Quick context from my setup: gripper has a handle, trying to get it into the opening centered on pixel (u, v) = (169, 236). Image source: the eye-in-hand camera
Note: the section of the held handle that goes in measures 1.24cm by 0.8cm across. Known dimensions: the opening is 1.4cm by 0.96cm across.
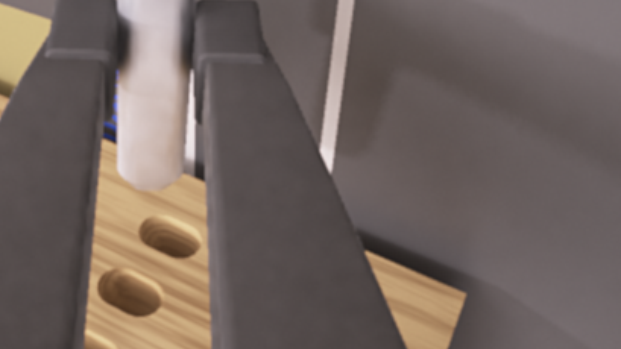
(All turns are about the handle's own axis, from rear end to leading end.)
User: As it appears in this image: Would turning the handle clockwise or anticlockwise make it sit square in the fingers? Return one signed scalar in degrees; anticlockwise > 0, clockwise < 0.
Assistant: 0

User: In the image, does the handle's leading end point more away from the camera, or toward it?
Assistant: away
